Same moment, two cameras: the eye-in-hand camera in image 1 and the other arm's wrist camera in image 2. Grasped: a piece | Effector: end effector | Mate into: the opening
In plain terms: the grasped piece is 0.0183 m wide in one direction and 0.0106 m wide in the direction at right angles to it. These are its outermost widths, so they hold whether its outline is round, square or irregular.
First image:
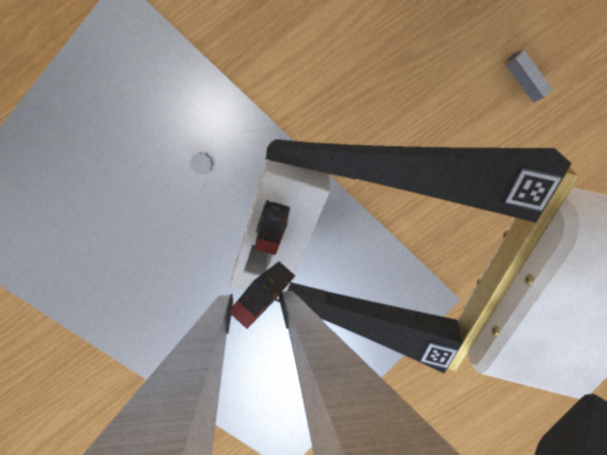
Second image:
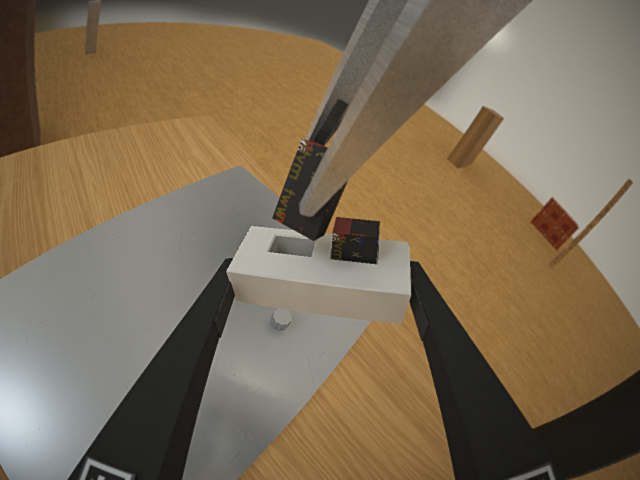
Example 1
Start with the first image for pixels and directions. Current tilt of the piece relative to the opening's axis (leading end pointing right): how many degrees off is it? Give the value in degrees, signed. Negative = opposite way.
18
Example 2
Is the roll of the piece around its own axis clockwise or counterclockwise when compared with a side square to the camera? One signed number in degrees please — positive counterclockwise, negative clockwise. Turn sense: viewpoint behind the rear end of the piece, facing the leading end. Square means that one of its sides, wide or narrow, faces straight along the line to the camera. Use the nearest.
7
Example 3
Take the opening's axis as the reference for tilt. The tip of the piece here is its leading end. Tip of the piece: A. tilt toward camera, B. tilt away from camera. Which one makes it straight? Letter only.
A
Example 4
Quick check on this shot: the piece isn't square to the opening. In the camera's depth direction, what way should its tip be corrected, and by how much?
Toward the camera, 23°
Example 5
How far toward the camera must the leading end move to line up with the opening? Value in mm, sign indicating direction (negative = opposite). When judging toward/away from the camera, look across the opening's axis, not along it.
-4.6
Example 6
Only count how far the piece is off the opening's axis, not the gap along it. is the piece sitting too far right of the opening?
yes
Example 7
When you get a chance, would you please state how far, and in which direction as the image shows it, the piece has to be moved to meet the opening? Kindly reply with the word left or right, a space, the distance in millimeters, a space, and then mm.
left 10.2 mm
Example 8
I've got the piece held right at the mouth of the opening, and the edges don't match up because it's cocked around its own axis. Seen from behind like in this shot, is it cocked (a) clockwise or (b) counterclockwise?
a
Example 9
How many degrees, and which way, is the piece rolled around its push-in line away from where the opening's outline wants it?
17° clockwise.
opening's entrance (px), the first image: [258, 261]
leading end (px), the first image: [276, 281]
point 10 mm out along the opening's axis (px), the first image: [256, 274]
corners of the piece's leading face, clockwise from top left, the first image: [279, 260], [295, 275], [273, 302], [256, 287]
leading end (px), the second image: [298, 227]
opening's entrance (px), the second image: [292, 244]
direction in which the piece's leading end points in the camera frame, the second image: [-0.37, 0.86, 0.35]
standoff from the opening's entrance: 18.0 mm
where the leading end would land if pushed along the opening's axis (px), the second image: [301, 261]
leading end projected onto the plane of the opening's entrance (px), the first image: [278, 257]
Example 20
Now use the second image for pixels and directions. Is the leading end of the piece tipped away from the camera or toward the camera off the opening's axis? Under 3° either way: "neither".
toward
